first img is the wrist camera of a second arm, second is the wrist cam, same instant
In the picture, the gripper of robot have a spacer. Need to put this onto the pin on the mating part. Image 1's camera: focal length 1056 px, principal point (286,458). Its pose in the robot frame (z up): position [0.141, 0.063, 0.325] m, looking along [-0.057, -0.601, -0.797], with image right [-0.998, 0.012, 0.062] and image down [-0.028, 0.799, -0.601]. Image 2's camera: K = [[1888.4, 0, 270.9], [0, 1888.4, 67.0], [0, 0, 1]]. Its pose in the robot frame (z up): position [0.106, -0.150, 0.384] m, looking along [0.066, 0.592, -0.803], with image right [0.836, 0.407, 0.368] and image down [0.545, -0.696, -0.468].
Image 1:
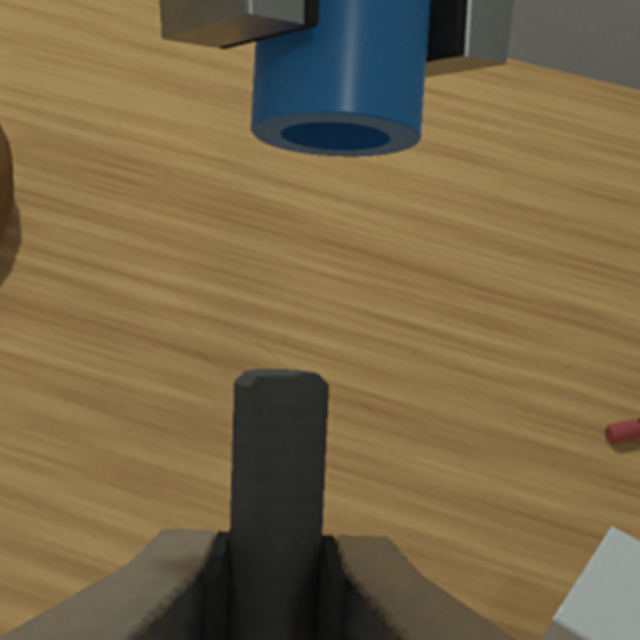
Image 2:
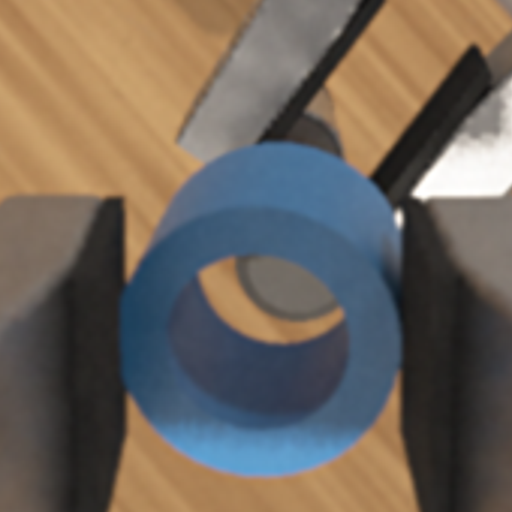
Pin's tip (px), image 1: (282,373)
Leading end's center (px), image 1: (335,137)
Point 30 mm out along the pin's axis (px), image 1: (289,162)
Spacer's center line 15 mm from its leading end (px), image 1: (341,25)
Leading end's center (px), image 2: (280,264)
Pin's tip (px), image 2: (298,262)
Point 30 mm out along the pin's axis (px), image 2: (304,331)
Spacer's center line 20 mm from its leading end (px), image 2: (257,343)
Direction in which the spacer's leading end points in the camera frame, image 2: [0.10, -0.22, 0.97]
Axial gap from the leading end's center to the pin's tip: 33.2 mm
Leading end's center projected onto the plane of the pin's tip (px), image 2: (277,199)
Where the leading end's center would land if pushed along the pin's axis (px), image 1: (324,378)
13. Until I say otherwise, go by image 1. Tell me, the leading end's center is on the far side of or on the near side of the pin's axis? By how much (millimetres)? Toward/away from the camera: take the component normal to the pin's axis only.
Near side, 4.2 mm
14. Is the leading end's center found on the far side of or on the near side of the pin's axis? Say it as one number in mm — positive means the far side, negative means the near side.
-4.2
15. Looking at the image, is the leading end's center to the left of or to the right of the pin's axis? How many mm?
Right, 6.2 mm
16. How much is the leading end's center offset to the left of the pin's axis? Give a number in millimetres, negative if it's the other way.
-6.2
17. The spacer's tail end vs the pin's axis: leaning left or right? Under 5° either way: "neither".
neither
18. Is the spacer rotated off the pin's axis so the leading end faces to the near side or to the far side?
Near side
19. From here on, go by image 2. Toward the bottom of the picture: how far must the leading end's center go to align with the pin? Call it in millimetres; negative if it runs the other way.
+7.1
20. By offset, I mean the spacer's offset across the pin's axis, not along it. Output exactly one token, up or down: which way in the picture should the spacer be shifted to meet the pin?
down
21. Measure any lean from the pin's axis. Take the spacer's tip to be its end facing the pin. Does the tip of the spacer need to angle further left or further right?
Further left
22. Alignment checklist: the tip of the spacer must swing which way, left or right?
left
